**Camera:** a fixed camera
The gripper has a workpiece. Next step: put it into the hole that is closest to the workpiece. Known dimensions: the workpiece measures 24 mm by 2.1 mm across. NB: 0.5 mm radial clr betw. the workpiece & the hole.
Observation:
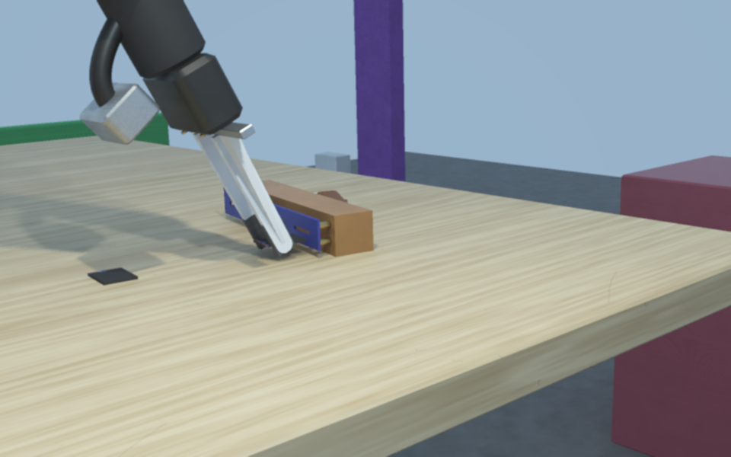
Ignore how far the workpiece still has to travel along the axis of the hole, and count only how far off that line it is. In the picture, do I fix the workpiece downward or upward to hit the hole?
Fix it upward in the picture.
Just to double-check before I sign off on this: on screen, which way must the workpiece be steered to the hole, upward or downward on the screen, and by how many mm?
Upward, 4.9 mm
